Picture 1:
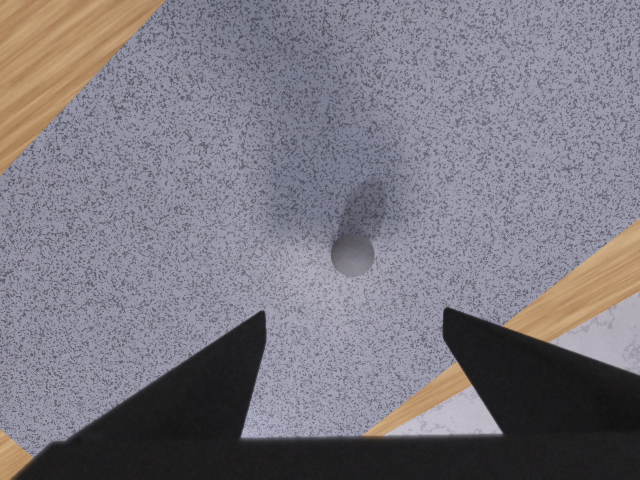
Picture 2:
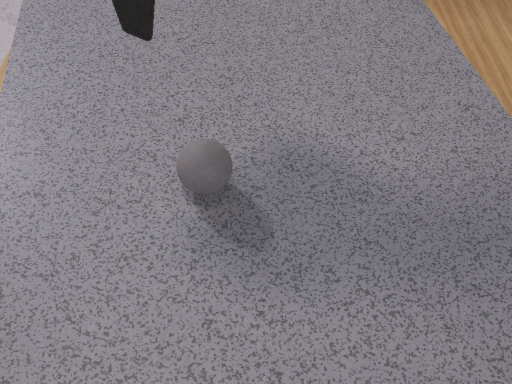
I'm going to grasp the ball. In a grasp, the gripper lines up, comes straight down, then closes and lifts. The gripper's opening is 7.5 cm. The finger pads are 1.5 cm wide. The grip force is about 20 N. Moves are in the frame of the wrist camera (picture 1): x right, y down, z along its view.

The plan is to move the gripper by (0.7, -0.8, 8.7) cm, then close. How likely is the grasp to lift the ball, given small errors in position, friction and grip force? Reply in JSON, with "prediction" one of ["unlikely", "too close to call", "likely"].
{"prediction": "unlikely"}
